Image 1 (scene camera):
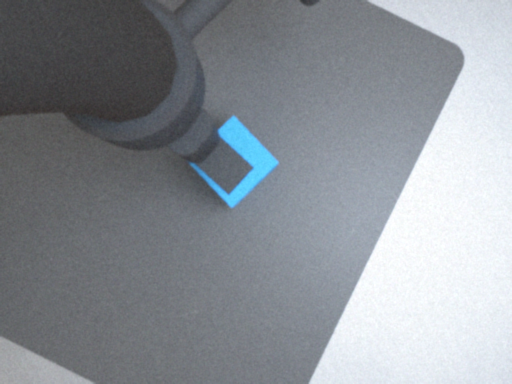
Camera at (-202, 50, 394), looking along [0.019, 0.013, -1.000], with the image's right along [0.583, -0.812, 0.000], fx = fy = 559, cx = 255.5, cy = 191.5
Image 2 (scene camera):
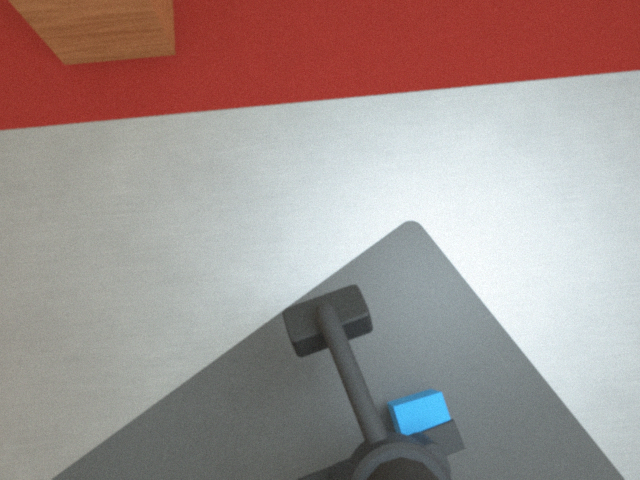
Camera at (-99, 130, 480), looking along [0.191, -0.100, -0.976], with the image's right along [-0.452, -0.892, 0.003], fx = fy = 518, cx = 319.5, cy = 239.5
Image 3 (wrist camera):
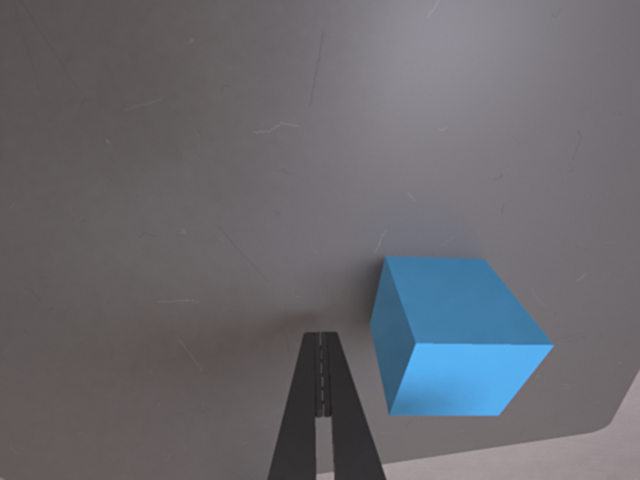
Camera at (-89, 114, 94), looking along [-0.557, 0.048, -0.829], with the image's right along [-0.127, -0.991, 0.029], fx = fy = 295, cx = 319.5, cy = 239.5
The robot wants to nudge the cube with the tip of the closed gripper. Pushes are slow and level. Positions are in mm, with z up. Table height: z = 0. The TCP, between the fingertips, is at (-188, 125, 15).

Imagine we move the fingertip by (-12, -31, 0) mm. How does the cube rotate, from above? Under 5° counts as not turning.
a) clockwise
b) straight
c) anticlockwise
c
